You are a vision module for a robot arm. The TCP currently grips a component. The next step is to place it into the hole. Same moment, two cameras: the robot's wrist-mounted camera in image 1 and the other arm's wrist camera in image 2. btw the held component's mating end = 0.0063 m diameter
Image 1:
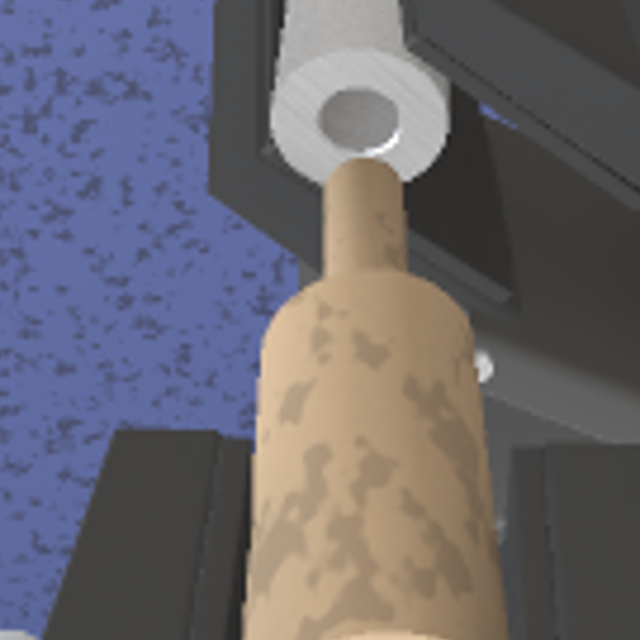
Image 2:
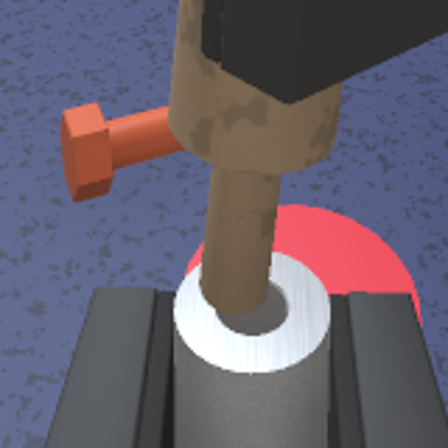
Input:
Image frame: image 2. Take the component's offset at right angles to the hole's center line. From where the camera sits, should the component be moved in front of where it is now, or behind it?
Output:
behind
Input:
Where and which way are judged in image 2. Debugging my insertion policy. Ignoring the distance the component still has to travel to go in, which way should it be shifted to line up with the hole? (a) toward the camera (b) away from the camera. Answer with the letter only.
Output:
b
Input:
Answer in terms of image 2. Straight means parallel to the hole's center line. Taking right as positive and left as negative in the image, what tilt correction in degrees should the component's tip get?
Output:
6°
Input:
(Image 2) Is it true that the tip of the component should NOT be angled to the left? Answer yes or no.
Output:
yes
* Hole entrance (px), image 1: (359, 122)
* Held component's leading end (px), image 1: (363, 187)
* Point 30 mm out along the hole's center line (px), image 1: (335, 472)
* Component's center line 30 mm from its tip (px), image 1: (373, 545)
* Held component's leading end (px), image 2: (233, 288)
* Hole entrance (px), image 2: (252, 304)
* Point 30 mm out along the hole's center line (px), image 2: (255, 4)
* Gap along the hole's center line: 4 mm
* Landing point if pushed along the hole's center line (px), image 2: (232, 327)
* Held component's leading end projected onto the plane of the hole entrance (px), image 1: (365, 151)
